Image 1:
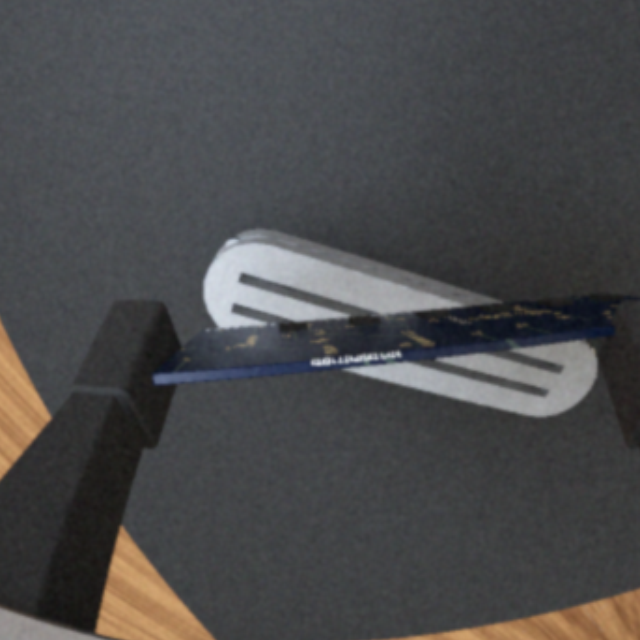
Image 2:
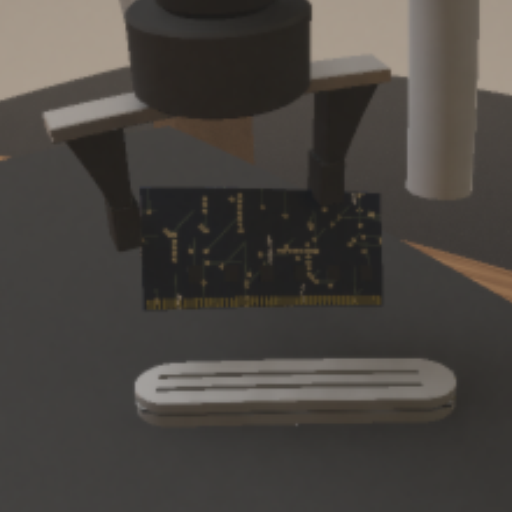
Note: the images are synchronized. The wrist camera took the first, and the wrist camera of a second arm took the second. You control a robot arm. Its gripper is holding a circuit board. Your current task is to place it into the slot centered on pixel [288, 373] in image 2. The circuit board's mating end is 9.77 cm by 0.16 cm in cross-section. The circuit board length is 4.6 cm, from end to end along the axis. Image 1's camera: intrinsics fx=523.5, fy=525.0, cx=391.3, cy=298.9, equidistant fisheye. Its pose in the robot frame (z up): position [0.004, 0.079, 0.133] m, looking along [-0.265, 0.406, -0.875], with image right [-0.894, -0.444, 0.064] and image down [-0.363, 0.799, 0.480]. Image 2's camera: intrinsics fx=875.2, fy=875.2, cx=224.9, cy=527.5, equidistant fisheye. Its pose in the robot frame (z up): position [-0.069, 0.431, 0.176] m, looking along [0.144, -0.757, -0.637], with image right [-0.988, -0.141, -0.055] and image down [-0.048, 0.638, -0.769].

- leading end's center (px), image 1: x=421, y=313
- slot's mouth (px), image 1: x=415, y=328
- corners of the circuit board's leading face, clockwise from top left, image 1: x=213, y=328, x=594, y=293, x=594, y=300, x=214, y=335
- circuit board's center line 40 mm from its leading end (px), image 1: x=491, y=338
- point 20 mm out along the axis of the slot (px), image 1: x=423, y=371
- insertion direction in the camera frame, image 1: [-0.06, -0.48, 0.87]
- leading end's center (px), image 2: x=268, y=306
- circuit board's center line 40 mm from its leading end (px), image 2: x=265, y=204
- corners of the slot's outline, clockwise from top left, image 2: x=161, y=374, x=415, y=369, x=416, y=373, x=161, y=379
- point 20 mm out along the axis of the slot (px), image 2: x=287, y=326
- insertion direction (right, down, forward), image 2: [0.06, 0.77, 0.64]
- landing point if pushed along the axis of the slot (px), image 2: x=270, y=354
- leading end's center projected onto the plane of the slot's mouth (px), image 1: x=412, y=273
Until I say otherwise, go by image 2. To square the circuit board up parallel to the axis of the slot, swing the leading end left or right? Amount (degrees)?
0°
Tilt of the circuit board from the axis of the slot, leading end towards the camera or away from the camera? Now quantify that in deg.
towards, 26°
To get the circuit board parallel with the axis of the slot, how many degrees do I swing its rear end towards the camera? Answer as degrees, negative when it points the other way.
+26
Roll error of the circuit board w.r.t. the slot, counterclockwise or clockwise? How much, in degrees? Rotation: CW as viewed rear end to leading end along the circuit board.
counterclockwise, 21°
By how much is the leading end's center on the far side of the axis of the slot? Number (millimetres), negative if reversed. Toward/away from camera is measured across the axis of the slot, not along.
+15.6
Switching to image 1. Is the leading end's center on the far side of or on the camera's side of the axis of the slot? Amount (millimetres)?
camera's side, 16.9 mm
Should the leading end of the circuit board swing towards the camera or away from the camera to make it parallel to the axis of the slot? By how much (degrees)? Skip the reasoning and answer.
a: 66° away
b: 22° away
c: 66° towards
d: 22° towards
d
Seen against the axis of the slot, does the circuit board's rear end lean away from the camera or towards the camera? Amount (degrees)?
towards, 22°
